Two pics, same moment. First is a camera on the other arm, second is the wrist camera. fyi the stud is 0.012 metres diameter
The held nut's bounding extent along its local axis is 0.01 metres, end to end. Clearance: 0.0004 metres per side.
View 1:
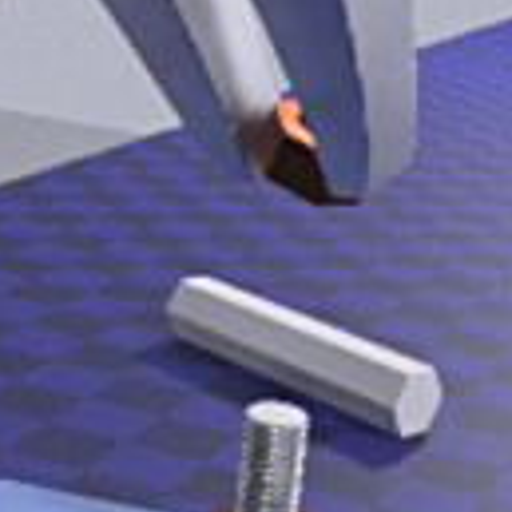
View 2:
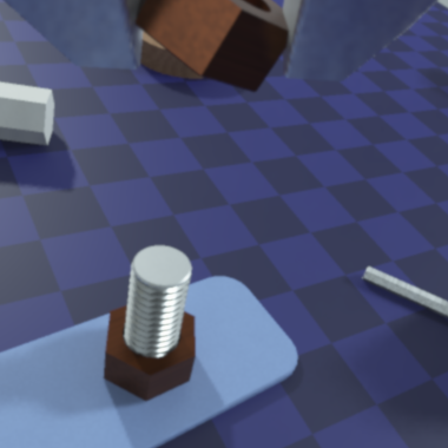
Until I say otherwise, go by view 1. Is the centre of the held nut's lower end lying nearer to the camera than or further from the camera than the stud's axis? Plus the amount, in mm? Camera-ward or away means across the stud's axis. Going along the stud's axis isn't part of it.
0 mm

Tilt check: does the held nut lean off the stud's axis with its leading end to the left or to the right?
Left

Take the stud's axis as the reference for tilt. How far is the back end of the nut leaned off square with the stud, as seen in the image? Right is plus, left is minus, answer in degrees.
19°

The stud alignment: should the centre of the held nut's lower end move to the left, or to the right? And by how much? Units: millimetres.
0 mm

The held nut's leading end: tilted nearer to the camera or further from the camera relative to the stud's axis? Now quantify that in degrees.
Further, 12 deg

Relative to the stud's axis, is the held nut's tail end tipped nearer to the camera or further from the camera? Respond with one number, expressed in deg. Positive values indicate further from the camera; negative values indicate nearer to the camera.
-12
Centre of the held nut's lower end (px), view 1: [304, 177]
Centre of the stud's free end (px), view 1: [277, 413]
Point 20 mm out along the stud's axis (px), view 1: [288, 311]
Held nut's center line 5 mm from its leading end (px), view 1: [315, 154]
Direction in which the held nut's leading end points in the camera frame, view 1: [-0.41, 0.84, 0.35]
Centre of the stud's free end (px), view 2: [162, 264]
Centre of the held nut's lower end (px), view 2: [195, 46]
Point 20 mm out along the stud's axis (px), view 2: [174, 184]
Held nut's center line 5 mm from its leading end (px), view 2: [213, 16]
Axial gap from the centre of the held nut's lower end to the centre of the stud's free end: 45 mm
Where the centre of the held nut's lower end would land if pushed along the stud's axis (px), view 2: [162, 264]
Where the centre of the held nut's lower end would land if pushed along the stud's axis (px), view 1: [277, 413]
